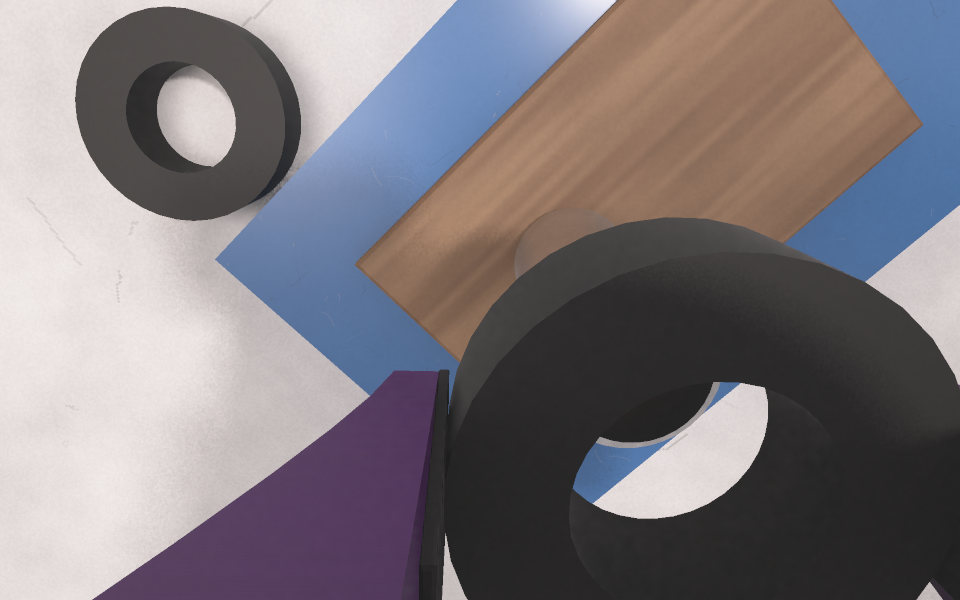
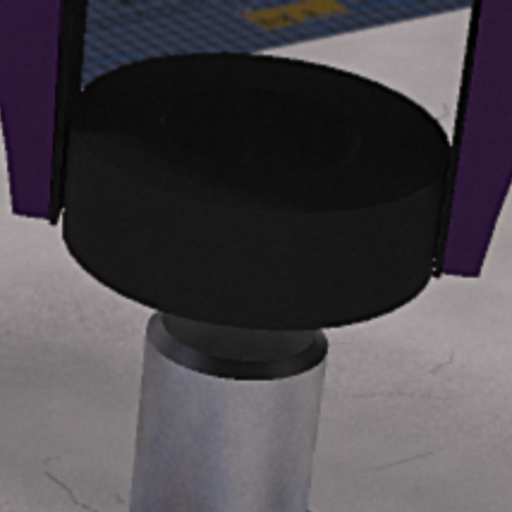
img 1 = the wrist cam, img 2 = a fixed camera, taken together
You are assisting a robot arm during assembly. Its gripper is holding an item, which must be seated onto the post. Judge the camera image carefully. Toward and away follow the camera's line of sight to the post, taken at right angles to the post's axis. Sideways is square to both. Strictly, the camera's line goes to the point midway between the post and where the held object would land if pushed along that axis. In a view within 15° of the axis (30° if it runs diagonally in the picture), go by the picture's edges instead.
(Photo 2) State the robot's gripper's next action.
Shift the item 2.0 mm to the near side. Then push it straight on.
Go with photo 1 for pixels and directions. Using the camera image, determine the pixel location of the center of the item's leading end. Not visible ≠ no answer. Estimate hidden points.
(658, 424)
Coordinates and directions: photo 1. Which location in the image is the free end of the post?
(637, 373)
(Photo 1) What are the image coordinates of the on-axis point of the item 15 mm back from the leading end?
(699, 496)
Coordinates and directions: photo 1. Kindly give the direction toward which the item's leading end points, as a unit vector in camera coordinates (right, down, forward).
[-0.02, -0.30, 0.95]
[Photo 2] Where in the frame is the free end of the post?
(238, 324)
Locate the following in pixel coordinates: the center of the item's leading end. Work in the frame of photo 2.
(248, 245)
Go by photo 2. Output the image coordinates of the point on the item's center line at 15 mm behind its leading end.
(259, 142)
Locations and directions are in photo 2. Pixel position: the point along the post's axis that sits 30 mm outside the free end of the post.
(261, 119)
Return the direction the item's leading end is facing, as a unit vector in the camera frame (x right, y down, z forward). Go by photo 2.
[-0.10, 0.80, 0.59]
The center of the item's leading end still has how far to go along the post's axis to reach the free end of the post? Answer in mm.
11.0 mm
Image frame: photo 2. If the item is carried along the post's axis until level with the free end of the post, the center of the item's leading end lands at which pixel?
(240, 318)
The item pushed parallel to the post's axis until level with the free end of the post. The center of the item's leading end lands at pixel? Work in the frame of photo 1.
(636, 386)
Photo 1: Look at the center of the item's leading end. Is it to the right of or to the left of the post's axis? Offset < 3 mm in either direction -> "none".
none
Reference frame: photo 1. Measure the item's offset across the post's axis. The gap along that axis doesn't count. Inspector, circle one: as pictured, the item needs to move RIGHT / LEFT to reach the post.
Right
